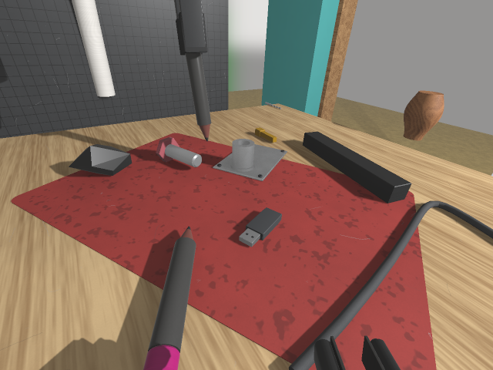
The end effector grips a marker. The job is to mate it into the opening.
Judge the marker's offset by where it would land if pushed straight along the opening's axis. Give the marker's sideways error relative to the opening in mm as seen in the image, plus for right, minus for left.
-41 mm
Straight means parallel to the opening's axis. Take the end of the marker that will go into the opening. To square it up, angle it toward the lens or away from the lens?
Away from the lens
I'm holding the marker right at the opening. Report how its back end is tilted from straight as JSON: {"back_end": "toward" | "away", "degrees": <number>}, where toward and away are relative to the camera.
{"back_end": "away", "degrees": 6.4}
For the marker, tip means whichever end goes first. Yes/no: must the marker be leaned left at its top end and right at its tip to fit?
no
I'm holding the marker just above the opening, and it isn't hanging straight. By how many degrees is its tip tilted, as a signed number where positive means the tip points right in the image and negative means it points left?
6.7°
